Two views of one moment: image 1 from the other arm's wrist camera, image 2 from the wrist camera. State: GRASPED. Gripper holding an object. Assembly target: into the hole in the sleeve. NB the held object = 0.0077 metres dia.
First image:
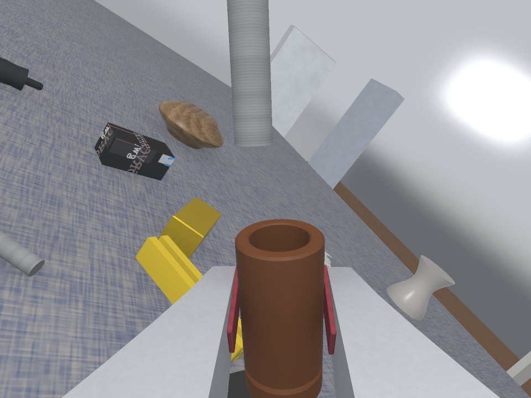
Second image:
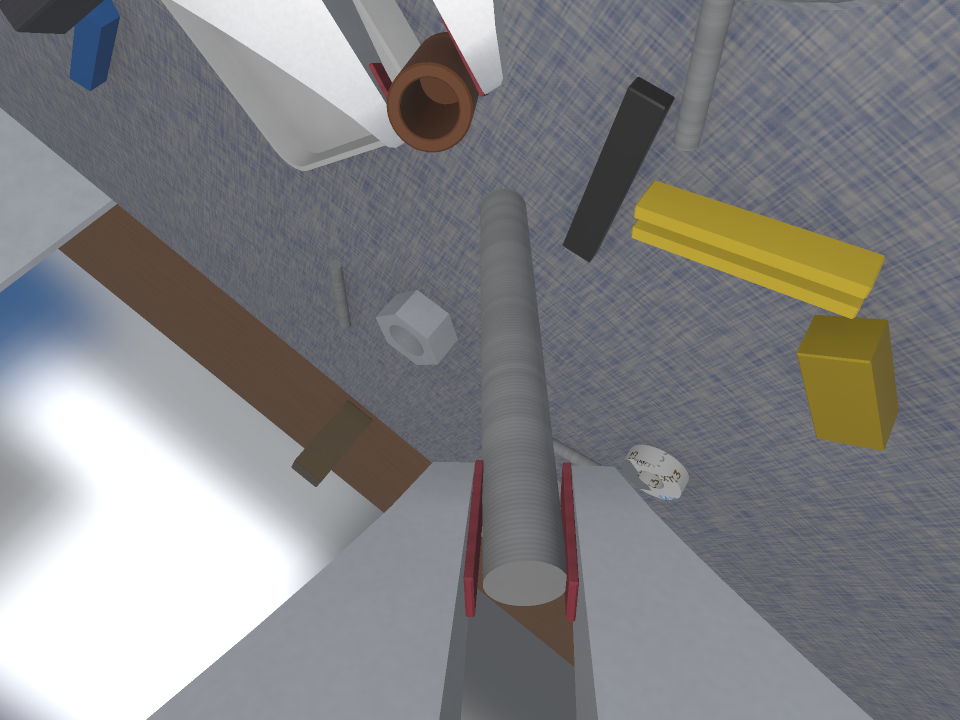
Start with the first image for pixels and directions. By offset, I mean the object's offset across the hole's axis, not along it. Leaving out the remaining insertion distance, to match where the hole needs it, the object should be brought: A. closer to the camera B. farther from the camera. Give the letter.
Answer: A
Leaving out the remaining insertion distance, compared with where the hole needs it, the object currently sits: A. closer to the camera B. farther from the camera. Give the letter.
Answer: B
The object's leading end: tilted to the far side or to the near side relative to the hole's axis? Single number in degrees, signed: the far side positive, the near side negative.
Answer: -8
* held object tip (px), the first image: (253, 144)
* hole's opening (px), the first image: (279, 236)
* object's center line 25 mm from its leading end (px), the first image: (248, 9)
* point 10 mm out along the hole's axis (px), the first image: (277, 178)
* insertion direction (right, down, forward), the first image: [0.04, 0.94, 0.35]
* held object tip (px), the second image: (503, 209)
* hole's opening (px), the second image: (429, 109)
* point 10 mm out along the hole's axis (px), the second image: (421, 126)
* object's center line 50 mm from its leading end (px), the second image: (516, 433)
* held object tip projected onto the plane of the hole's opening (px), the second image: (505, 184)
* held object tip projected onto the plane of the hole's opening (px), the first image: (256, 199)
